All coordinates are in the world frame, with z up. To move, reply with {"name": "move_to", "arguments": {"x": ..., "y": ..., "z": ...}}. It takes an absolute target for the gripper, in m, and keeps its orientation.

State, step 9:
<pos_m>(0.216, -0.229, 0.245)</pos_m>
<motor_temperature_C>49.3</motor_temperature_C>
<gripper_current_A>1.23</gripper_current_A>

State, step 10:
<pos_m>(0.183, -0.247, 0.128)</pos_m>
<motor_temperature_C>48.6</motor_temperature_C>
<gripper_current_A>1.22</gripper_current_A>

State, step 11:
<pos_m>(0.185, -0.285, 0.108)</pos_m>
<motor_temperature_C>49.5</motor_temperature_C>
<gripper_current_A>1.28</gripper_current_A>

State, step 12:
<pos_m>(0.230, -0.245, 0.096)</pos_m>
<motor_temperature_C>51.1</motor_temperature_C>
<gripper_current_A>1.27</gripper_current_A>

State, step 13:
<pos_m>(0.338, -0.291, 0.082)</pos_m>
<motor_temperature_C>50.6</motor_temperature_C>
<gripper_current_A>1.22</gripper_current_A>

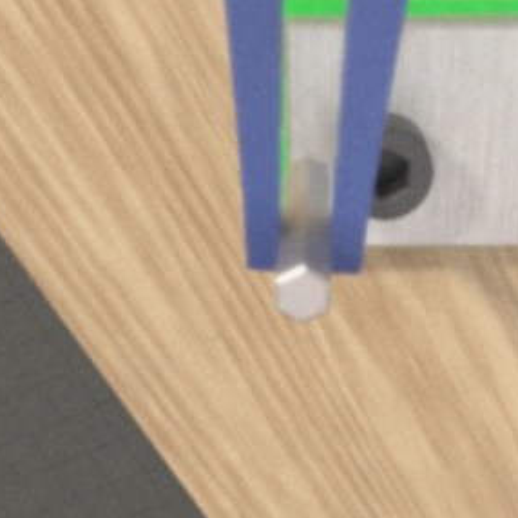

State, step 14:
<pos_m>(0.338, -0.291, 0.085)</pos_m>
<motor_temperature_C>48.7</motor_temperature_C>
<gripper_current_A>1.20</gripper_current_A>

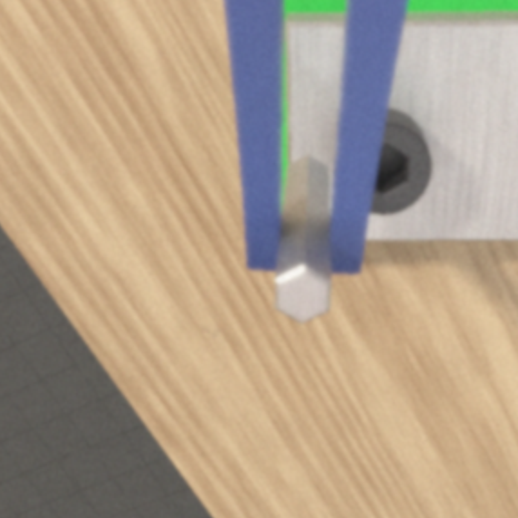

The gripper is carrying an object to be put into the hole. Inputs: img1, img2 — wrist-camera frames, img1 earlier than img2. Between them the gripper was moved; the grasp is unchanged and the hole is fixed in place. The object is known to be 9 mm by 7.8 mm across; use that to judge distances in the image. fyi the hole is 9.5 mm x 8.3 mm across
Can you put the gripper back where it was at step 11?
{"name": "move_to", "arguments": {"x": 0.185, "y": -0.285, "z": 0.108}}
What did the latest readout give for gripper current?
1.20 A
